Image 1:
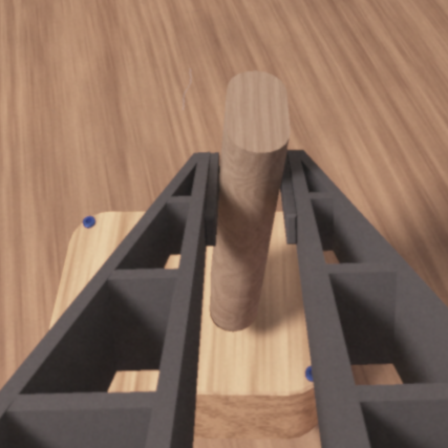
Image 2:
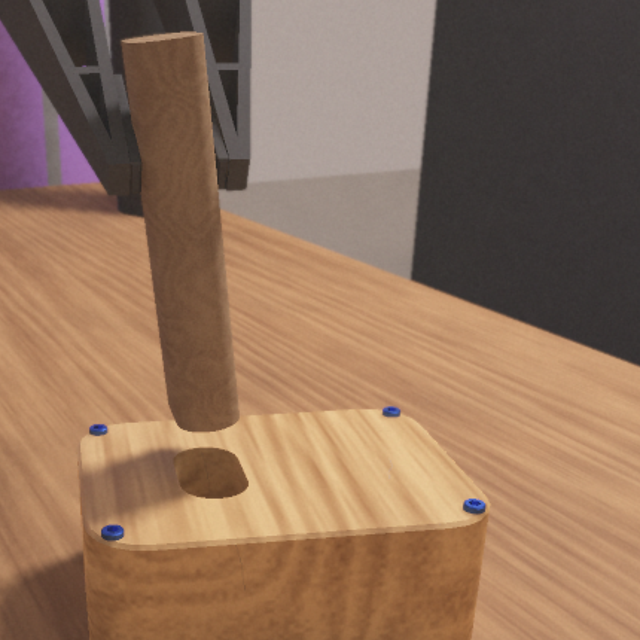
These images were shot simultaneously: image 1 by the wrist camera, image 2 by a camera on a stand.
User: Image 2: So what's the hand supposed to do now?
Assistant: Swing the held oblong piece's top 6° to the right, pivoting on its lower end. Turn it 2° clockwise, as seen from its top. Move the held oblong piece 2 mm to the right and 6 mm toward the viewer. Then guide it straight in.

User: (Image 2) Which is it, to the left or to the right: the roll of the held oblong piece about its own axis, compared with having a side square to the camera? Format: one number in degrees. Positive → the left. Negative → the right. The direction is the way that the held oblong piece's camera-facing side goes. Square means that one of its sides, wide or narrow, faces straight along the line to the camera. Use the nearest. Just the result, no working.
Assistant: -8
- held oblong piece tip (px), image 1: (233, 290)
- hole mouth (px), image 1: (234, 291)
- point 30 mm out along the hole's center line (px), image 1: (230, 235)
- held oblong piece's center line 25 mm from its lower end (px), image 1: (240, 240)
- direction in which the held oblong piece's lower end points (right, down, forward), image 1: [-0.08, 0.74, 0.67]
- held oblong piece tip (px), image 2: (203, 409)
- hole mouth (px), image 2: (209, 471)
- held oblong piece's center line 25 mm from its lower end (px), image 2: (190, 299)
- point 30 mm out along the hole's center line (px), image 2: (210, 339)
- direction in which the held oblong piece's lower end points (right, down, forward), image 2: [0.11, 0.89, 0.44]
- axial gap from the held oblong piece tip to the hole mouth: 12 mm
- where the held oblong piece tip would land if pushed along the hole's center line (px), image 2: (203, 459)
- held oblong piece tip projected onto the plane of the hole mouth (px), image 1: (235, 311)
